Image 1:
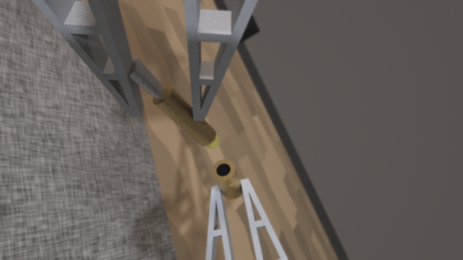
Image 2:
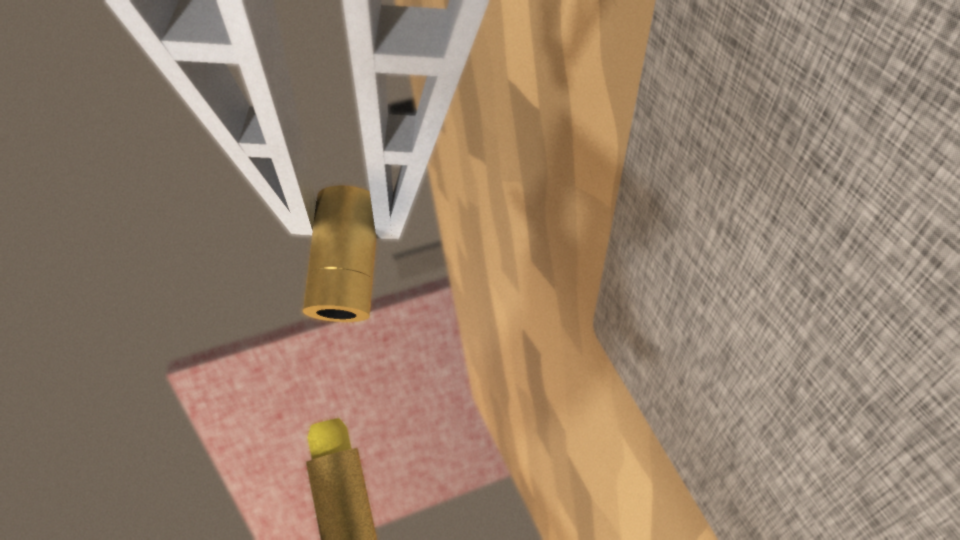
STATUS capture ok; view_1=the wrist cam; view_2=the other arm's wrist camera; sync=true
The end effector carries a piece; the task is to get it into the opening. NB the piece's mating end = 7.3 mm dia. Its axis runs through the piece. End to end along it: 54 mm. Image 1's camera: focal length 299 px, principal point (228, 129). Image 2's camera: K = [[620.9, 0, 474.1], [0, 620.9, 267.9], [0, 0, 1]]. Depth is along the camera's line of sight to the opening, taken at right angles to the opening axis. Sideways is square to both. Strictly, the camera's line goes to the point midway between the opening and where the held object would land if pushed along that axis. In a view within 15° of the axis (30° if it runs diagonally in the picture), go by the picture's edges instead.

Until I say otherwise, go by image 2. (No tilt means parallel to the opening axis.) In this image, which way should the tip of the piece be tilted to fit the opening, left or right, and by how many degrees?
Right, 17 degrees

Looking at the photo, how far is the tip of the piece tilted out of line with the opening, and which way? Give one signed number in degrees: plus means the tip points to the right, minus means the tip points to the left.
-17°

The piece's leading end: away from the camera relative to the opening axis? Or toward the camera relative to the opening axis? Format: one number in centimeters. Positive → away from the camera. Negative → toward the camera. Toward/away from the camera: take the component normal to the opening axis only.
0.35

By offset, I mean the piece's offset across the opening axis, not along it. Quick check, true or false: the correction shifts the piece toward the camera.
True
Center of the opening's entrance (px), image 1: (223, 169)
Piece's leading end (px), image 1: (214, 143)
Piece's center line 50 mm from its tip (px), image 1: (140, 74)
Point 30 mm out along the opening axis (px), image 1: (207, 137)
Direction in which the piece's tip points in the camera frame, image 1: [0.50, 0.53, 0.69]
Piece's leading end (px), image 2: (325, 421)
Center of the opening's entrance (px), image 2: (336, 314)
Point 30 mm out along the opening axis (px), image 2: (318, 482)
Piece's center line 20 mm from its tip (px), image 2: (348, 534)
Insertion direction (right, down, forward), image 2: [0.03, -0.95, 0.33]
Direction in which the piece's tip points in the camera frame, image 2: [-0.26, -0.93, 0.24]
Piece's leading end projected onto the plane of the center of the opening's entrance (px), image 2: (336, 318)
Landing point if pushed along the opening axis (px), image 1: (223, 163)

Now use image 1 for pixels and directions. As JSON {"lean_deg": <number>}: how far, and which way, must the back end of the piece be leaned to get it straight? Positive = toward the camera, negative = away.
{"lean_deg": 8}

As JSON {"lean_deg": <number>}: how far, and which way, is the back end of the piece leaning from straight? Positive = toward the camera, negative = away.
{"lean_deg": -8}
